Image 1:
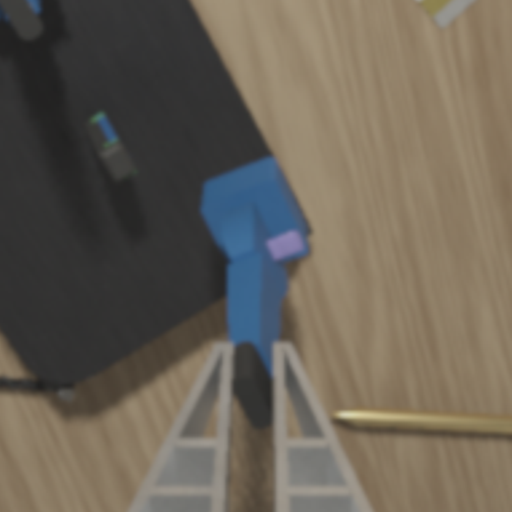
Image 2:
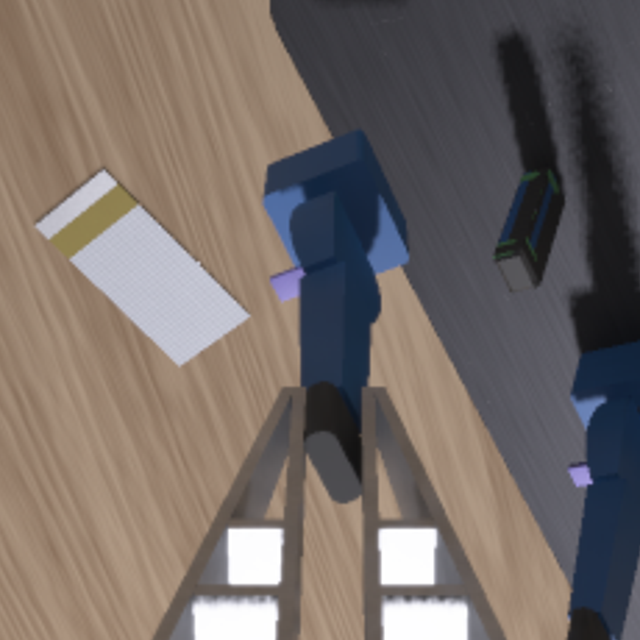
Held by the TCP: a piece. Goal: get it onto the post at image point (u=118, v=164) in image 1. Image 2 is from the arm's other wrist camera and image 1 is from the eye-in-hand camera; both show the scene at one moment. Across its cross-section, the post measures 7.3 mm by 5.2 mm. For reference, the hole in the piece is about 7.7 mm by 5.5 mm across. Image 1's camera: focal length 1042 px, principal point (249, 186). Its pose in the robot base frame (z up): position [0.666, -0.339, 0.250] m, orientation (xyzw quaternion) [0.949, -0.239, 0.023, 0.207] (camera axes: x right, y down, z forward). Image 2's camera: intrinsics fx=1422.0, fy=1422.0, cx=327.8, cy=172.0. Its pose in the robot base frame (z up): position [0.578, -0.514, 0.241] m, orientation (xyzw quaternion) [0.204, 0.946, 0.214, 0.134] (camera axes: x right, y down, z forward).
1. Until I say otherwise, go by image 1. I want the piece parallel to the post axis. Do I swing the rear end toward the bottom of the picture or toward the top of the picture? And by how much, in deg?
Up, 6°

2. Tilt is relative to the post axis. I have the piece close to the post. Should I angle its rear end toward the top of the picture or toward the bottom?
Top

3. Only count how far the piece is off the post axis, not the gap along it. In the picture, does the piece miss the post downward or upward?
It misses downward in the picture.

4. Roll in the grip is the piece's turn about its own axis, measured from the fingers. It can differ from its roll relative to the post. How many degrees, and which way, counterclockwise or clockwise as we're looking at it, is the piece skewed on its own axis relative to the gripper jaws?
23 degrees counterclockwise

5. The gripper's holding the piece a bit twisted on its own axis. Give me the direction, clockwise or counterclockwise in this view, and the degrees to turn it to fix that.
Clockwise, 23°

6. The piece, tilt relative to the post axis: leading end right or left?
Right

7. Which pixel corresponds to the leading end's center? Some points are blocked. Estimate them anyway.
(255, 205)

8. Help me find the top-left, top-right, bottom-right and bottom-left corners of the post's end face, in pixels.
(100, 156), (120, 144), (137, 171), (117, 183)

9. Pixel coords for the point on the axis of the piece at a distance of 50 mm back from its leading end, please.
(253, 334)

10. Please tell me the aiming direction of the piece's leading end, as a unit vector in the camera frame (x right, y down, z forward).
[0.01, -0.43, 0.90]

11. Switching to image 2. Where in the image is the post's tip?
(515, 273)

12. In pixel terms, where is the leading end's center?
(337, 195)

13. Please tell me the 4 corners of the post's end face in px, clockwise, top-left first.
(493, 259), (520, 252), (538, 287), (510, 294)

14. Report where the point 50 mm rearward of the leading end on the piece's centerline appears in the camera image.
(334, 372)

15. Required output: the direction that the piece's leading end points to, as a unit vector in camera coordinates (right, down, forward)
[0.01, -0.43, 0.90]

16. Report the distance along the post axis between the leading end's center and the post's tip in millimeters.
3 mm

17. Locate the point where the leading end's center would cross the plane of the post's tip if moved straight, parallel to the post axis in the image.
(341, 187)

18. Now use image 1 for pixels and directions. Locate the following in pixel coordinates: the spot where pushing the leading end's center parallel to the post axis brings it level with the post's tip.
(252, 201)

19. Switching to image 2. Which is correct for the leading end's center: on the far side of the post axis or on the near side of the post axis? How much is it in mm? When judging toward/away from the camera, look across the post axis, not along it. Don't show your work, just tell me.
Near side, 2 mm
